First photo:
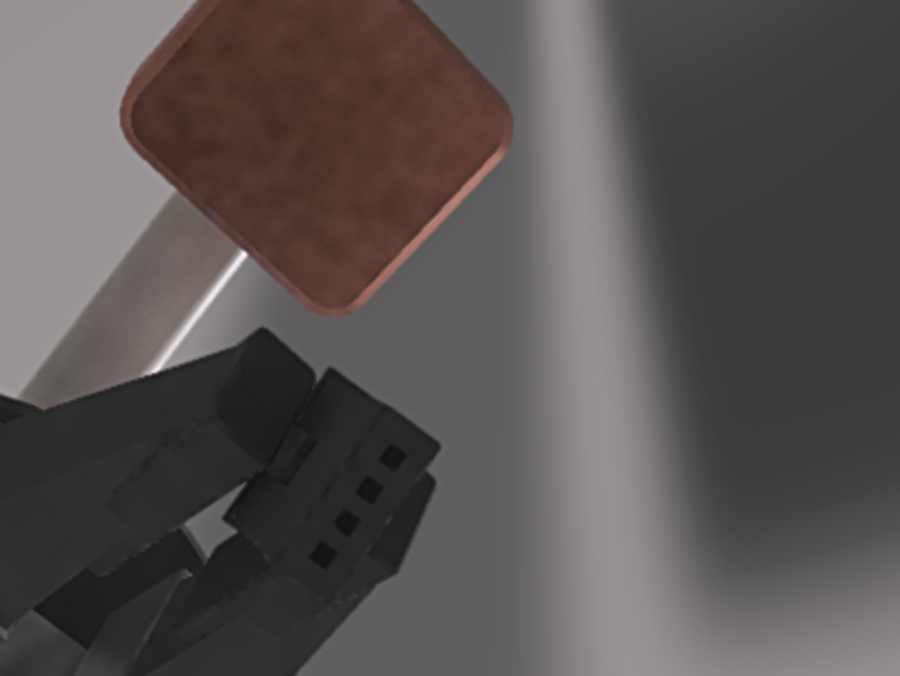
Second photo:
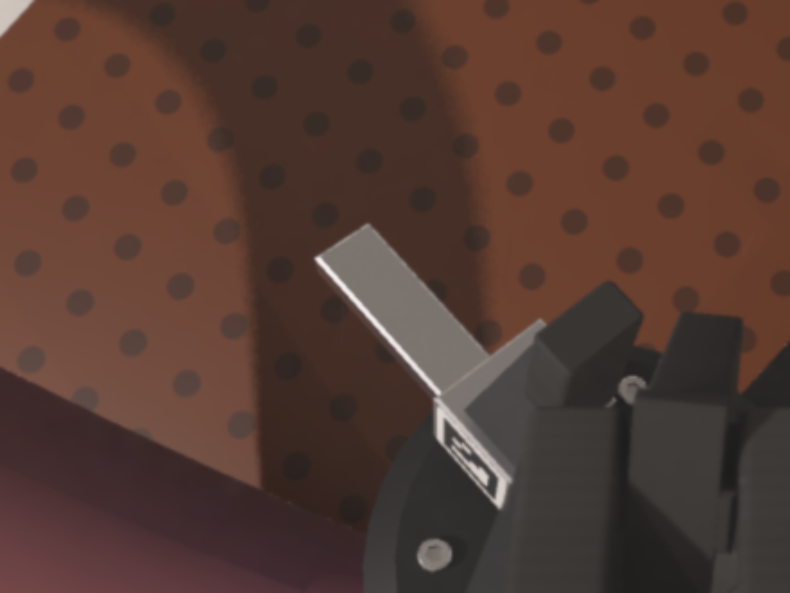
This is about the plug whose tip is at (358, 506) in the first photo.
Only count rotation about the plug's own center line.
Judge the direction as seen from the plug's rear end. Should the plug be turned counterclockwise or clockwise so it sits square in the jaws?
counterclockwise
